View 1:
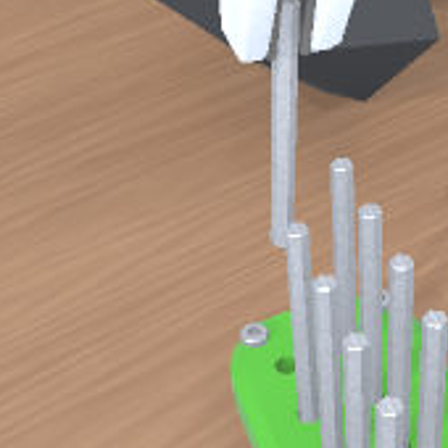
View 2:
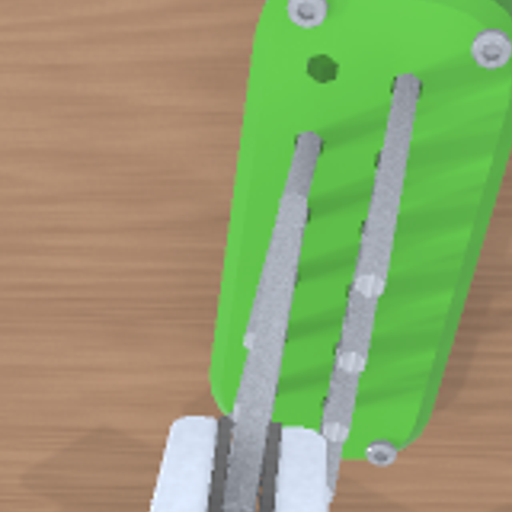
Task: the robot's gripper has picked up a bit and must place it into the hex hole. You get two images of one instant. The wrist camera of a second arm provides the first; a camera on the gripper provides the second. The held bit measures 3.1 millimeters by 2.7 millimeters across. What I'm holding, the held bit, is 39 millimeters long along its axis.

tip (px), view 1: (282, 241)
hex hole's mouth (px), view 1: (286, 365)
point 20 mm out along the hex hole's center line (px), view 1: (278, 267)
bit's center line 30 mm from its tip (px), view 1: (285, 61)
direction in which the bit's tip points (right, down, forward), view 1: [-0.06, 0.62, 0.78]
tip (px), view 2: (294, 203)
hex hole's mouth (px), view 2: (322, 68)
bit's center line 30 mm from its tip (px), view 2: (252, 432)
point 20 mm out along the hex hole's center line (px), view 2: (294, 172)
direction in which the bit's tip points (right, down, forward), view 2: [0.10, -0.77, 0.63]
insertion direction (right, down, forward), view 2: [0.13, -0.71, 0.69]
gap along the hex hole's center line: 24.8 mm
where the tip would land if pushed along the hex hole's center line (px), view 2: (328, 72)
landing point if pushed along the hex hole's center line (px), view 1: (291, 365)
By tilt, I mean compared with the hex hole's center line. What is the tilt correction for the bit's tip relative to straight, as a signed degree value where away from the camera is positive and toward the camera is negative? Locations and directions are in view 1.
-4°
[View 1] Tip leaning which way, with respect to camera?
Away from the camera.
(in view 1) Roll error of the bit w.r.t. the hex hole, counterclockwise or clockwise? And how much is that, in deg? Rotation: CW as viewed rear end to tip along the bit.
Hard to tell from this view: probably between 13° clockwise and 18° counterclockwise. I'd look again from closer, or from another side.
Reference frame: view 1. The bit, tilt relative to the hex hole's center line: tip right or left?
left
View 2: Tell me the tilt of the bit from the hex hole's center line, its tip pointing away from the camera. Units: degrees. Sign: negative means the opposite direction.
-4
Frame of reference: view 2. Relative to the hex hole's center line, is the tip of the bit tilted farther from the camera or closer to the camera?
closer
